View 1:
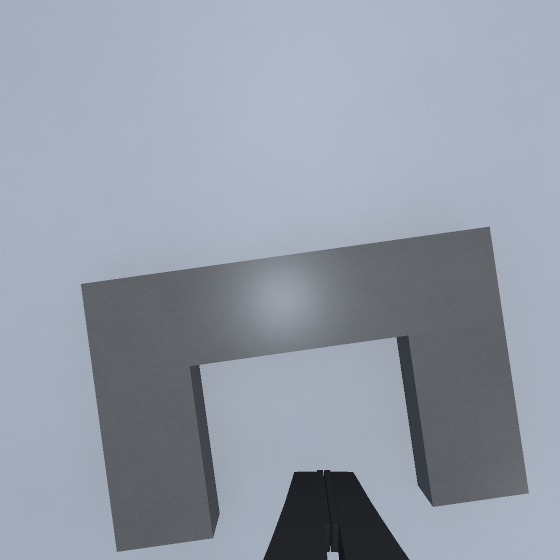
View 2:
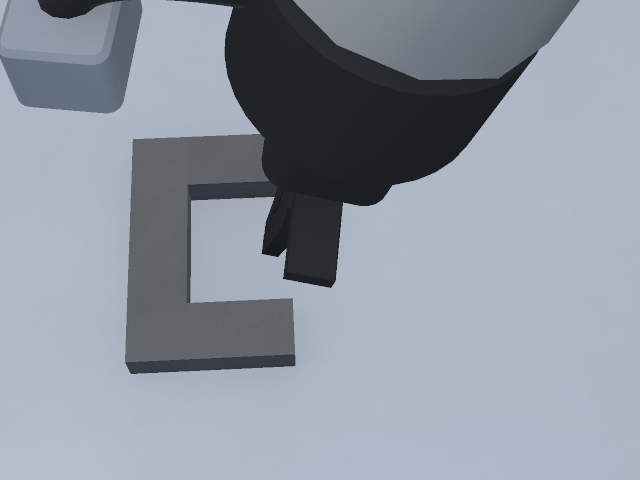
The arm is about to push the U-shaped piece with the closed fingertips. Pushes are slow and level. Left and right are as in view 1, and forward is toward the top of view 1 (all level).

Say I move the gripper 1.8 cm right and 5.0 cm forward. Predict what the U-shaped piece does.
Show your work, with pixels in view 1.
The push goes from (323, 481) to (404, 258).
In view 1, it goes mostly up.
The center of mass is at (299, 359).
The push's line passes right of the center of mass.
Pushing up, right of the center of mass, turns it counterclockwise.
Answer: It slides, and turns counterclockwise by about 20° (seen from above).
